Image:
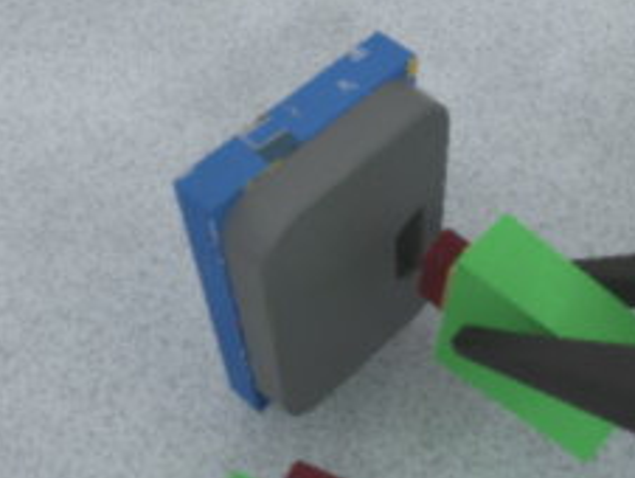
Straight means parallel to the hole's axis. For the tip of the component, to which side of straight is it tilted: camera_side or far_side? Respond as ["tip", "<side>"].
["tip", "camera_side"]
